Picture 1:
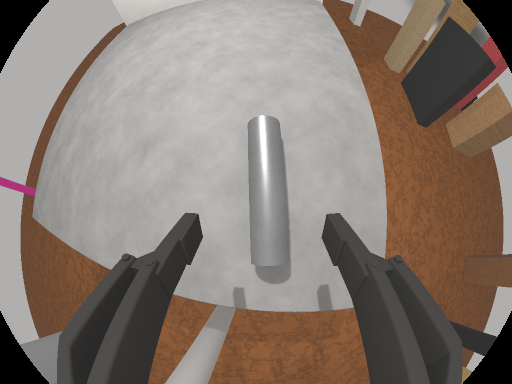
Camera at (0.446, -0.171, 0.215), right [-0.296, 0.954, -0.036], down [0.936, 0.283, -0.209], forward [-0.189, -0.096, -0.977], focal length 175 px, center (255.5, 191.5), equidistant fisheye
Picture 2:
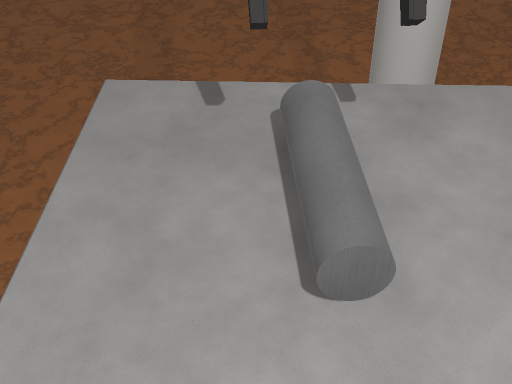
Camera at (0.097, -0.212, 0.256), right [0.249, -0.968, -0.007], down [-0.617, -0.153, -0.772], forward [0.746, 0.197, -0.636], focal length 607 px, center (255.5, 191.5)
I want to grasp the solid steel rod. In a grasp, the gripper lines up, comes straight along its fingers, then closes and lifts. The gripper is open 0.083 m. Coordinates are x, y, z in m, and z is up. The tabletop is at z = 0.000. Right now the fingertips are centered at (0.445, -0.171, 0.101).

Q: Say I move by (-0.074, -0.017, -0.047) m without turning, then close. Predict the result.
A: The fingers miss it, and close on air.
